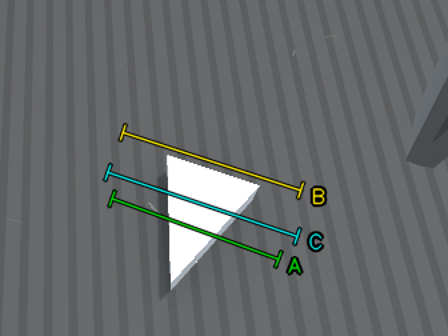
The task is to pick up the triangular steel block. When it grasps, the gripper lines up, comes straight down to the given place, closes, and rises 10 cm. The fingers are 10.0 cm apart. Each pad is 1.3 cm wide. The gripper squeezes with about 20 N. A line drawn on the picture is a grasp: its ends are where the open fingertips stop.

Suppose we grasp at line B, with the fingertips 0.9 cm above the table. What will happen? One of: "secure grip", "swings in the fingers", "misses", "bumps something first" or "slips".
misses
